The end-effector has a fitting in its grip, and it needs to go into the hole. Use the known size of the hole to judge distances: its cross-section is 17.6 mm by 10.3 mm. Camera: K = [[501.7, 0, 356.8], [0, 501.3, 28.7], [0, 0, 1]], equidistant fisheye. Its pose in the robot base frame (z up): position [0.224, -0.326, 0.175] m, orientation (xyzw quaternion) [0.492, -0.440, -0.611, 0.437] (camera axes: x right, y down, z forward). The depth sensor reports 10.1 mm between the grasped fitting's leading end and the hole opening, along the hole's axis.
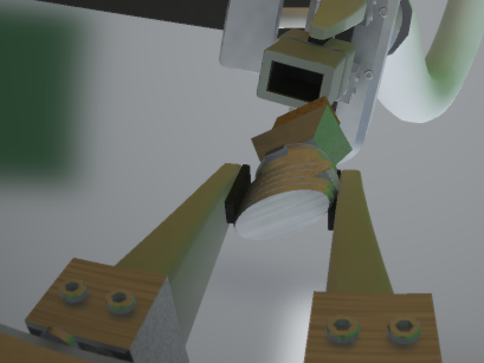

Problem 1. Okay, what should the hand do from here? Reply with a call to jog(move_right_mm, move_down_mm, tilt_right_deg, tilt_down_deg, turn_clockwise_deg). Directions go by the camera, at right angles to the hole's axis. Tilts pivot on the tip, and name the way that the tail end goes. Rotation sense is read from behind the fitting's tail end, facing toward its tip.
jog(-7.4, -8.4, -7, -4, 39)
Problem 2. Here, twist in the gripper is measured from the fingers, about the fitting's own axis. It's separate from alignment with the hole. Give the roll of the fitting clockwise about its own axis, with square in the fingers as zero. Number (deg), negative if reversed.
-28
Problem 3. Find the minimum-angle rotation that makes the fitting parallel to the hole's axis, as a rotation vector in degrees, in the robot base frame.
[0, 2, 8]
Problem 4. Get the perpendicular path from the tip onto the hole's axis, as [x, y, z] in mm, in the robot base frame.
[0.4, 9.0, -6.7]
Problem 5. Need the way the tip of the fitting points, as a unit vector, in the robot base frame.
[-0.99, 0.13, -0.09]
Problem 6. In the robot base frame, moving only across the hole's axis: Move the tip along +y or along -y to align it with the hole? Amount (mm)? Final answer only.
+y, 9 mm
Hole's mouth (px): (294, 82)
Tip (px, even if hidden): (309, 117)
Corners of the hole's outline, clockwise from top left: (272, 61), (322, 75), (316, 103), (267, 90)
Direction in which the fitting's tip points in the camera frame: [0.02, -0.22, 0.98]
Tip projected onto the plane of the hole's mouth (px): (316, 107)
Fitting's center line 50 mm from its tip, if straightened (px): (258, 185)
